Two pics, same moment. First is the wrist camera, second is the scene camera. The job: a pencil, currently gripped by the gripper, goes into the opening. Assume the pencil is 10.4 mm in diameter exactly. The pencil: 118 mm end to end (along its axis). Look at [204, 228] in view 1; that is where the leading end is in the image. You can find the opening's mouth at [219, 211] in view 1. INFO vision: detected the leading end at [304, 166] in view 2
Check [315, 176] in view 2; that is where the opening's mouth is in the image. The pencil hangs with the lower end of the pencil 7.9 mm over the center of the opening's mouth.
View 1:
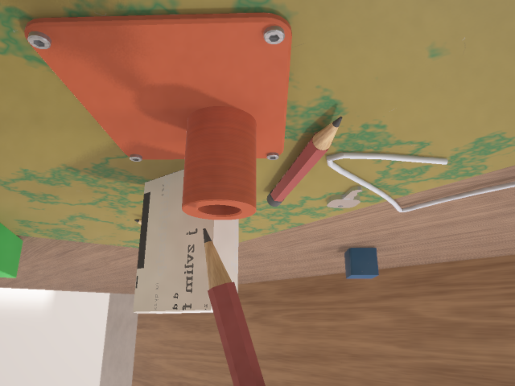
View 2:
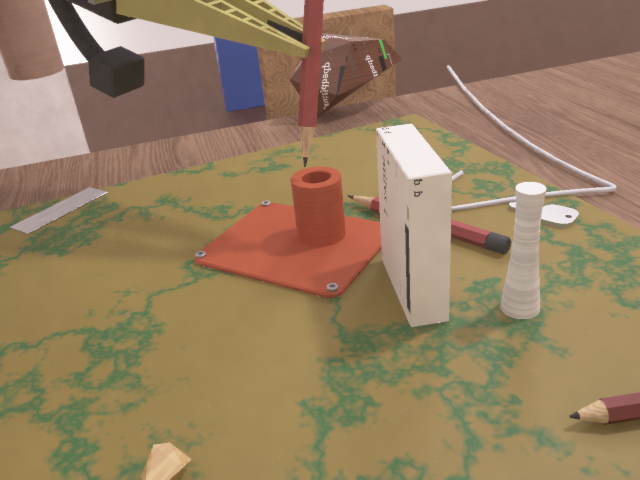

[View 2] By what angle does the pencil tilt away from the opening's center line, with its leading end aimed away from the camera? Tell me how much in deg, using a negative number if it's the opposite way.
-16
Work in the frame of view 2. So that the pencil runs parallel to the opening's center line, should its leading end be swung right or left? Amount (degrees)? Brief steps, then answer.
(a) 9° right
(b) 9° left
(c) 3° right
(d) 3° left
Leading end at [304, 166]
50 mm back along its center line: [309, 77]
If it were straight, that would be at [295, 80]
The difference has a component of 14.8 px right
At about 1.84 px/mm, that's 14.8 / 1.84 = 8.0 mm
Its back end leans asin(8.0 / 50) = 9° that way, so its leading end points left
Answer: a
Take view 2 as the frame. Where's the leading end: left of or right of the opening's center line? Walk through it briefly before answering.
Leading end at [304, 166], opening at [315, 176]
Gap along the axis ≈ 7.9 mm
Pushed straight in, it lands at [306, 179]
Its miss has a component of 9.6 px left
Scale that way ≈ 1.71 px/mm
Offset = 9.6 / 1.71 = 5.6 mm
Answer: left
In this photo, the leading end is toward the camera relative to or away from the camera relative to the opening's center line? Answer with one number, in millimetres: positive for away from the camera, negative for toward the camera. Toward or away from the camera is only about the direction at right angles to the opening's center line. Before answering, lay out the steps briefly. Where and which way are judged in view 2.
View 2: leading end at [304, 166], opening at [315, 176]
View 1: leading end at [204, 228], opening at [219, 211]
Let g be the gap along the axis, d the offset away from view 2's camera, and s the offset to the right in view 2
s ≈ -5.6 mm
In view 2 it looks 6.1 mm out along the axis: 0.91 g + 0.41 d = 6.1
In view 1 it looks -5.7 mm across the axis (right is positive): 0.76 d + 0.65 s = -5.7
Solving: g = 7.9 mm, d = -2.7 mm
Answer: -2.7
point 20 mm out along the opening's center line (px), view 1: [217, 261]
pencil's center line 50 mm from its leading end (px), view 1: [242, 361]
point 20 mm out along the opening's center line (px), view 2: [312, 144]
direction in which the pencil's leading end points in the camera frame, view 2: [-0.06, 0.97, 0.24]
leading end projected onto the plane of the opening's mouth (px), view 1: [205, 209]
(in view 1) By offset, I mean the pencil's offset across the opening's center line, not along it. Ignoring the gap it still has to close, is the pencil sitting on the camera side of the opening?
Yes
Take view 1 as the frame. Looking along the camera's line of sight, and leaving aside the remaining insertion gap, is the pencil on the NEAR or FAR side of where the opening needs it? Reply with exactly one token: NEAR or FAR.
NEAR
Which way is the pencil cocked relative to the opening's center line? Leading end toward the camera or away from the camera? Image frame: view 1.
away
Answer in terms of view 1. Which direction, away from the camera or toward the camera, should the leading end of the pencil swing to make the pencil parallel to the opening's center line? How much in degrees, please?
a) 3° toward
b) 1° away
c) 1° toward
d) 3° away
a
